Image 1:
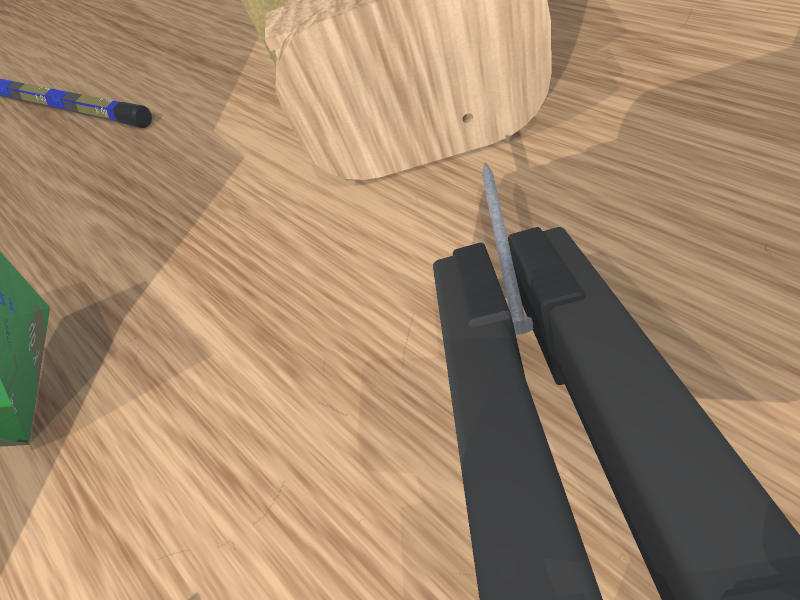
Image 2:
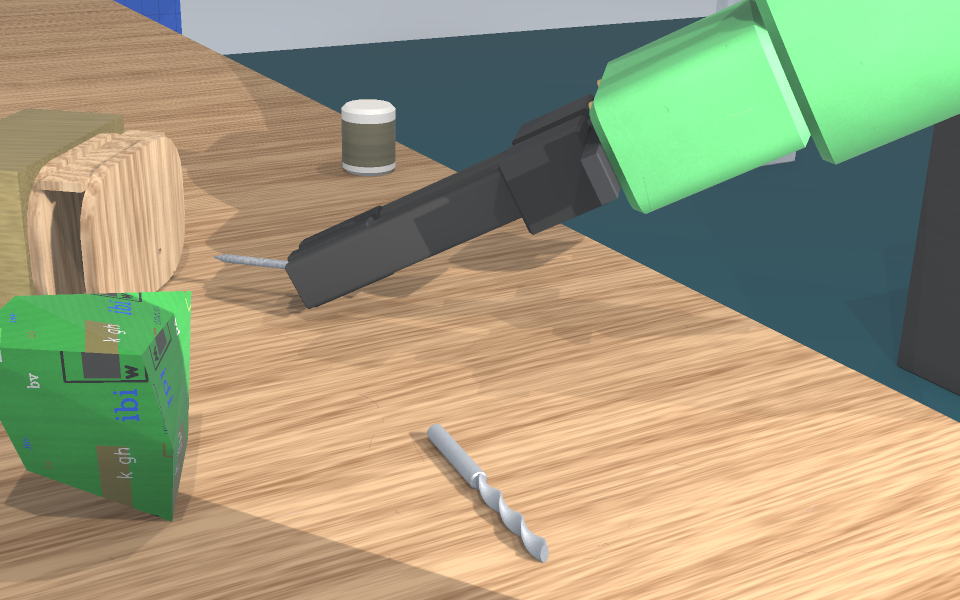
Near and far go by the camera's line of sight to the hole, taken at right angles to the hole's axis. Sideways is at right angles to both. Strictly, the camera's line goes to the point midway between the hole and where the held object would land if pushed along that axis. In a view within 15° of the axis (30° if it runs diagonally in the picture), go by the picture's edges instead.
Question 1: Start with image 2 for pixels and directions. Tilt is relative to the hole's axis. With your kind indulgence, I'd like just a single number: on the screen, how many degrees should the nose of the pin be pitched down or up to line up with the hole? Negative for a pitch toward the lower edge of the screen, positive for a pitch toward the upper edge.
-2°

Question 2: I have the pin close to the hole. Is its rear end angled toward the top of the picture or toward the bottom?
Bottom

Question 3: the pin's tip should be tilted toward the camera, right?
yes

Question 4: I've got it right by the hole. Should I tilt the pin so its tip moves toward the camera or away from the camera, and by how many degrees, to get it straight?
Tip toward the camera, 4°

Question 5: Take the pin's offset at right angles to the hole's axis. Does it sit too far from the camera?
Yes.

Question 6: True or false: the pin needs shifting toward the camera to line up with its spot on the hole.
True
